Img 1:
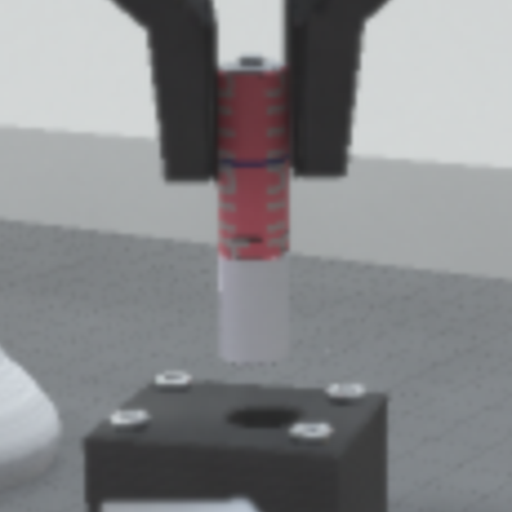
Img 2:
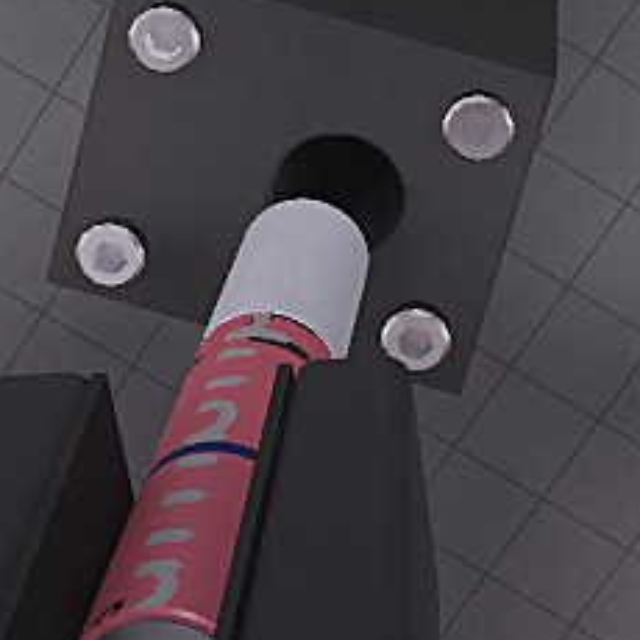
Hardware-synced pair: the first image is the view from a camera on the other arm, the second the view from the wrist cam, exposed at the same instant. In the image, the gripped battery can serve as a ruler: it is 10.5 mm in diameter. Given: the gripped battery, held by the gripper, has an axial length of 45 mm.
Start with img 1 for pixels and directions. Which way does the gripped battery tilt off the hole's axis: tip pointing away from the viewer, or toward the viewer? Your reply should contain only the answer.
away
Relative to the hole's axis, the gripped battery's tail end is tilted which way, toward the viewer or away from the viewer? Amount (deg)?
toward, 3 degrees
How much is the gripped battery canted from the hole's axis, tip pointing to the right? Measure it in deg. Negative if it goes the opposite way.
0
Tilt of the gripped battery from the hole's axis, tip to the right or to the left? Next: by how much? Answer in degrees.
0 degrees
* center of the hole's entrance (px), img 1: [263, 415]
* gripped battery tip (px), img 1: [255, 356]
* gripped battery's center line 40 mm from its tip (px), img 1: [251, 93]
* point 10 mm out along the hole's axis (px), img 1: [263, 352]
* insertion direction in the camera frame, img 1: [0.04, 0.94, 0.34]
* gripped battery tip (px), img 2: [305, 254]
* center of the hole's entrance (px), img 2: [337, 199]
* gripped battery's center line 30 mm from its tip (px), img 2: [222, 510]
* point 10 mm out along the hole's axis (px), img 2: [318, 255]
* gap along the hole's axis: 10 mm
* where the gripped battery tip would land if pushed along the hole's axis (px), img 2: [324, 201]
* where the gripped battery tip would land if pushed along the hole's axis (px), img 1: [256, 415]
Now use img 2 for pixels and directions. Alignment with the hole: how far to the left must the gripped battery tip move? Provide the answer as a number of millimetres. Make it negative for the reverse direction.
-1
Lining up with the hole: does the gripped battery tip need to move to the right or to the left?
right
